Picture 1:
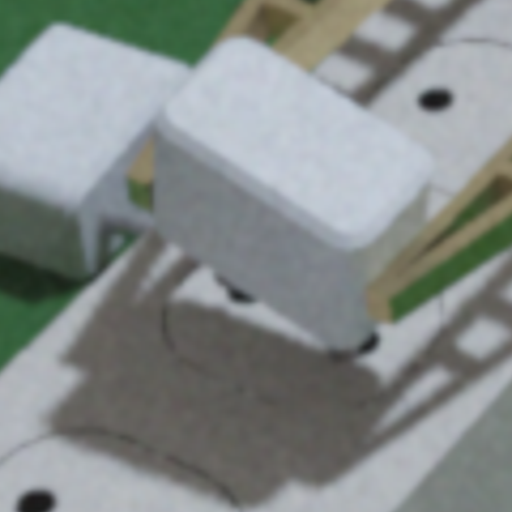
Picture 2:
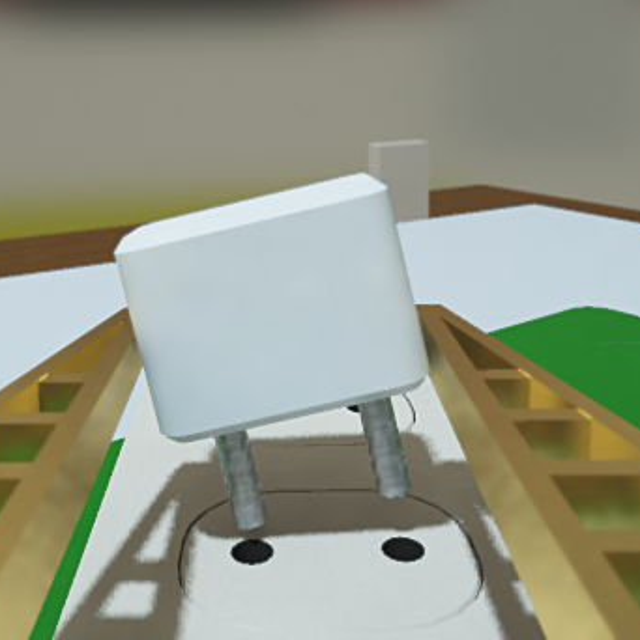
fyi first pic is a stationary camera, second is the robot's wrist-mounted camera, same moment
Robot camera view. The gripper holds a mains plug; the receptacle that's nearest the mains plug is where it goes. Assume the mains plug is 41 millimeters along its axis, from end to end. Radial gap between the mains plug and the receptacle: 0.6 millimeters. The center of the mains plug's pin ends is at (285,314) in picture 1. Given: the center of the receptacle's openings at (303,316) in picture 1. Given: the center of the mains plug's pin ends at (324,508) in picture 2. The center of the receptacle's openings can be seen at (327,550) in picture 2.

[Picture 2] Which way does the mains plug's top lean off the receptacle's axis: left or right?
left

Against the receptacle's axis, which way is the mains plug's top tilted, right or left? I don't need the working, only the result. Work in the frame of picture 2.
left

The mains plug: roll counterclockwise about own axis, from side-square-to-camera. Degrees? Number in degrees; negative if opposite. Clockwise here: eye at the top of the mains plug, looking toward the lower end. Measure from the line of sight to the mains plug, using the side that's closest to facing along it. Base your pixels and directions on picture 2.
-4

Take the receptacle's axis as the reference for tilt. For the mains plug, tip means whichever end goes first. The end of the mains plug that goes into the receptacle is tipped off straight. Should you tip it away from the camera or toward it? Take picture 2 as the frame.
away

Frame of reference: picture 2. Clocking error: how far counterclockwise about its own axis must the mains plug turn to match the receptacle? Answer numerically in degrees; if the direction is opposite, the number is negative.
1

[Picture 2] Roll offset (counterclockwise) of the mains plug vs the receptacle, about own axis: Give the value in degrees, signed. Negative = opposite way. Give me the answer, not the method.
-1

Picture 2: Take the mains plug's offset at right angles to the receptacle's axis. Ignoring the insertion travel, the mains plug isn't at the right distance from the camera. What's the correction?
Bring it closer to the camera.

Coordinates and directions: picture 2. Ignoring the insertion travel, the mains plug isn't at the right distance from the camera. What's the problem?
It's too far from the camera.

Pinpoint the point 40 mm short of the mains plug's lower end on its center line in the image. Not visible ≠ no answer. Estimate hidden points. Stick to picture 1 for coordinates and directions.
(294,138)

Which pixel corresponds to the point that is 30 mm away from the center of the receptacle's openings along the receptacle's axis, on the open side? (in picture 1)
(281,152)

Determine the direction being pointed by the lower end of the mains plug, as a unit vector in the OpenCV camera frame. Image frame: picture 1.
[-0.14, 0.69, 0.71]

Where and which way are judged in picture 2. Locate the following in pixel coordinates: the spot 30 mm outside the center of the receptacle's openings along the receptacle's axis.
(326,321)

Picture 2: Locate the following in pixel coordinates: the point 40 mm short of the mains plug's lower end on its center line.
(250,210)

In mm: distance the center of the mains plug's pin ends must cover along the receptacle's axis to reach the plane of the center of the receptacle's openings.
3.7 mm

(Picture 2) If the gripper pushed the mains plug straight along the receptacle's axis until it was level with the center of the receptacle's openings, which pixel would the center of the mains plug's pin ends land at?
(324,534)

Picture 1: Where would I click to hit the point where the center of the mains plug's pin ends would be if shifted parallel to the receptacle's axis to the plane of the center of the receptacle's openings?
(287,333)

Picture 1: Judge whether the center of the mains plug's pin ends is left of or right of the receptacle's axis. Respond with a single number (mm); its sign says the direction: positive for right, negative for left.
-2.3

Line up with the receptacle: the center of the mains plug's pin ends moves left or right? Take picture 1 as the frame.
right
